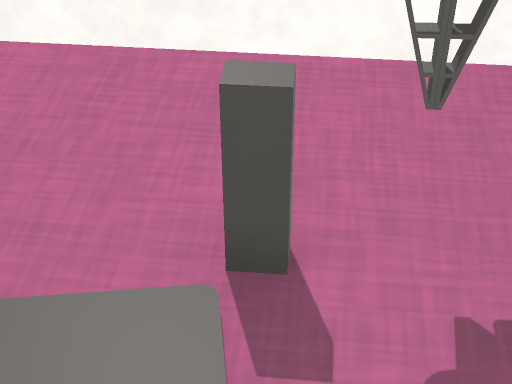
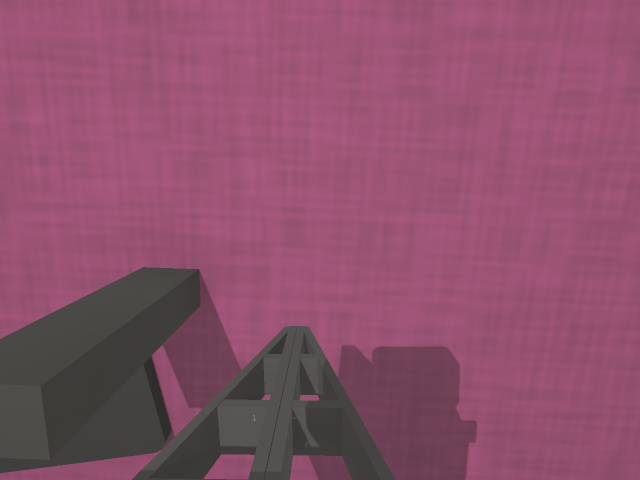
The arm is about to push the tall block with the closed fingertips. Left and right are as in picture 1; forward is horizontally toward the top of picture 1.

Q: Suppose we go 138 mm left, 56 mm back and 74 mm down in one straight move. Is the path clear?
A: No
